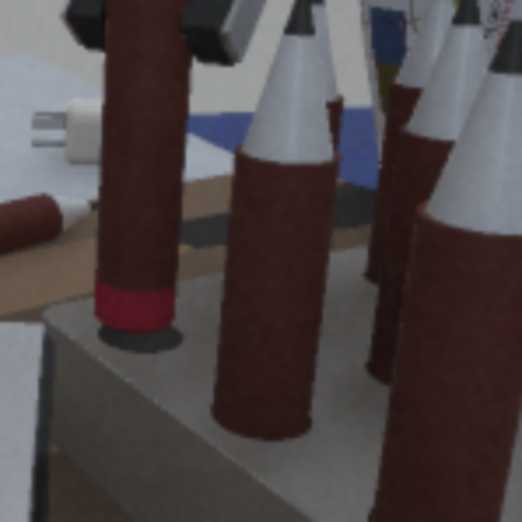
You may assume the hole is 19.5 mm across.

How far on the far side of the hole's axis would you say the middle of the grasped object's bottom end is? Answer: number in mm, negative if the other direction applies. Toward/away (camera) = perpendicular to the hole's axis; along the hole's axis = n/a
2.2

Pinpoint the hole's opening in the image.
[140, 335]

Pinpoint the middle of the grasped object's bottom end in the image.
[133, 318]

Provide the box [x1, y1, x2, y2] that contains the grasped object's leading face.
[98, 304, 169, 333]

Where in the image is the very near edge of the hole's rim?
[139, 353]

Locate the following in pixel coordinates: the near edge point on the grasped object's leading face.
[132, 332]

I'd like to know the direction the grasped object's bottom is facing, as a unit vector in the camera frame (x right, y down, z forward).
[-0.02, 0.95, 0.31]

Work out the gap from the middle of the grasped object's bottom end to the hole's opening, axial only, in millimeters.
3.0

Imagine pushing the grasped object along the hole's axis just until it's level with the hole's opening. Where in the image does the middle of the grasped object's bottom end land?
[133, 330]
